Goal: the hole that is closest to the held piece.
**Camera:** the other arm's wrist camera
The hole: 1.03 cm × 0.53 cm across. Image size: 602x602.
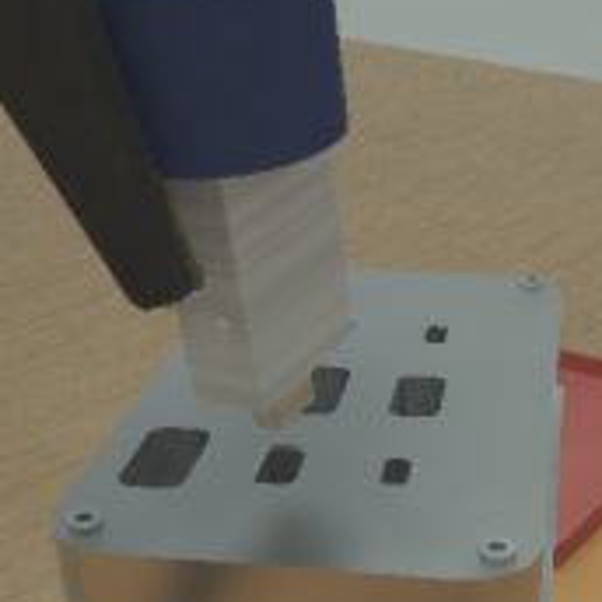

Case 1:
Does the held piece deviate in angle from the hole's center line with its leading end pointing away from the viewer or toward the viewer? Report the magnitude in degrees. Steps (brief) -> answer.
If it were straight, the held piece would be seen about 65° from end-on
It's seen about 61° from end-on
Its tail end leans 65 - 61 = 4° toward the viewer, so its leading end points away from the viewer
=> Away, 4°
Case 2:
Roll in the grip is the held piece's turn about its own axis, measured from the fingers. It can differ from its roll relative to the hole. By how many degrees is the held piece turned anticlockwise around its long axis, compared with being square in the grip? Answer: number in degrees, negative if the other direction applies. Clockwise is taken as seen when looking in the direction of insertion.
-9
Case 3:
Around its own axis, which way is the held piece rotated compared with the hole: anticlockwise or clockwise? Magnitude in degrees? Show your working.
Across its leading end, its midline runs from (273, 409) to (298, 414)
Matched to the hole, that would run from (271, 412) to (300, 412)
So it's rolled about 22° clockwise
=> Clockwise, 22°
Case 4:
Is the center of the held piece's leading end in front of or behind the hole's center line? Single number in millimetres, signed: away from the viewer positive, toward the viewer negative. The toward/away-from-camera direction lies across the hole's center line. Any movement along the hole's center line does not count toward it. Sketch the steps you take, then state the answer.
Leading end at (285, 412), hole at (279, 464)
Gap along the axis ≈ 8.2 mm
Pushed straight in, it lands at (288, 469)
Its miss has a component of 5.7 px toward the viewer
Scale that way ≈ 3.5 px/mm
Offset = 5.7 / 3.5 = 1.6 mm
=> -1.6
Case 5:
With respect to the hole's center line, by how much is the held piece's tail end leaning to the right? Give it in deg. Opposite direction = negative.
-6
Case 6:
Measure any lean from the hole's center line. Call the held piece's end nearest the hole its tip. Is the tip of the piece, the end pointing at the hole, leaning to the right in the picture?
Yes
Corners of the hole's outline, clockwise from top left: (268, 445), (306, 447), (291, 483), (251, 481)
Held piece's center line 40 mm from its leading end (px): (229, 88)
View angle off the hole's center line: 63°
